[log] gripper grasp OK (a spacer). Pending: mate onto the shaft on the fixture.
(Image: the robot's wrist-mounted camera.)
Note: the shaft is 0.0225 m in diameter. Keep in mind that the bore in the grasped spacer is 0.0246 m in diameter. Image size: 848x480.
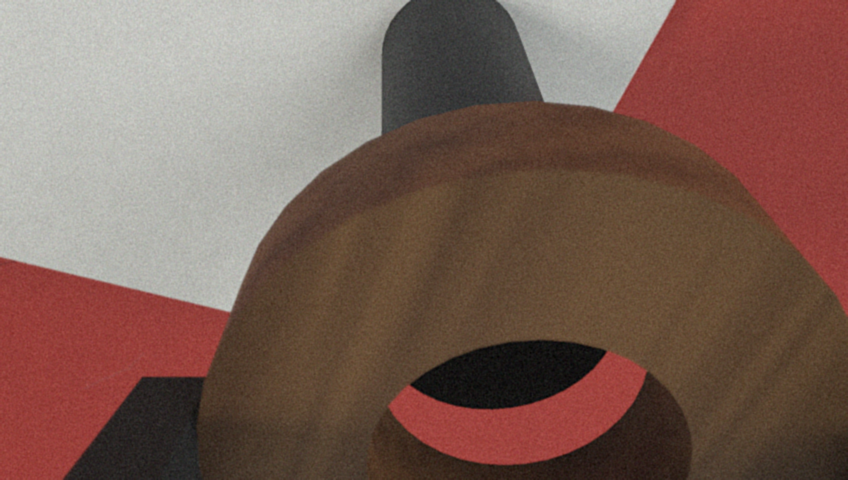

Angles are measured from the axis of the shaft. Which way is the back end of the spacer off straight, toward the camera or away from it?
Toward the camera, by 7°.
